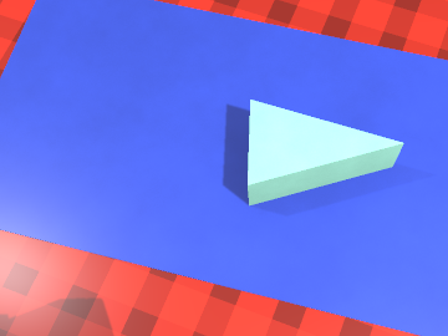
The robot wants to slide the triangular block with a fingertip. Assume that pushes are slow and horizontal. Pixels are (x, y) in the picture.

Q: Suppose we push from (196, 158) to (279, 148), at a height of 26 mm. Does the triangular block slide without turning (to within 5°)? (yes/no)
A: yes
